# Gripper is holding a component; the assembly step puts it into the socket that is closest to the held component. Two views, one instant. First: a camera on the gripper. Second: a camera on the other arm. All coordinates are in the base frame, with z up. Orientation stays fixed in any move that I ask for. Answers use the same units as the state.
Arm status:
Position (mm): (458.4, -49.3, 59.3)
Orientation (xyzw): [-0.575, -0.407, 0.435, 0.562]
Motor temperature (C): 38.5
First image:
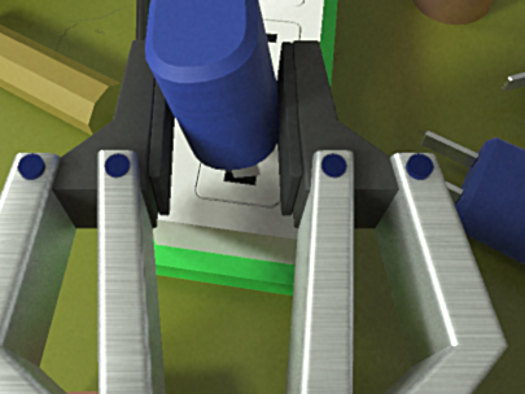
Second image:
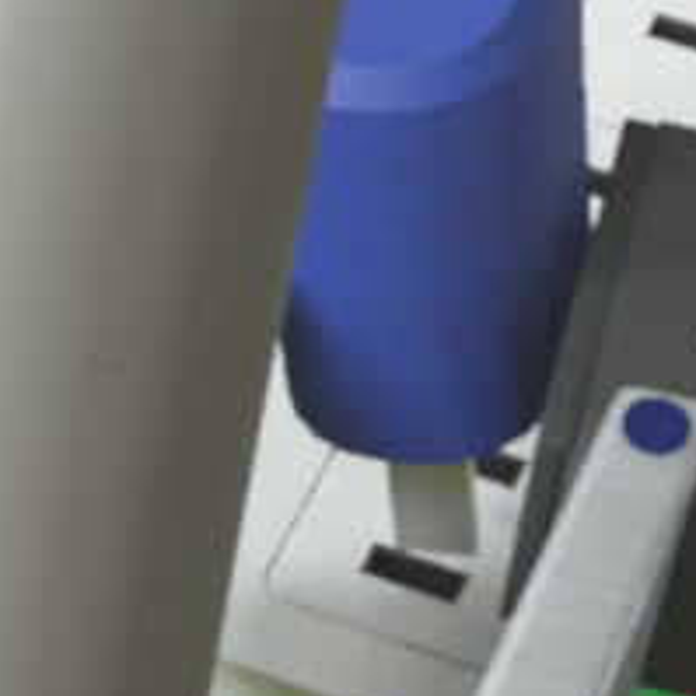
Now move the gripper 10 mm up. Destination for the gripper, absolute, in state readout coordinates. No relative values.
(458.4, -49.3, 69.3)
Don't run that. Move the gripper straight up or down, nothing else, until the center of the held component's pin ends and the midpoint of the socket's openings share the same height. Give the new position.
(458.4, -49.3, 53.8)
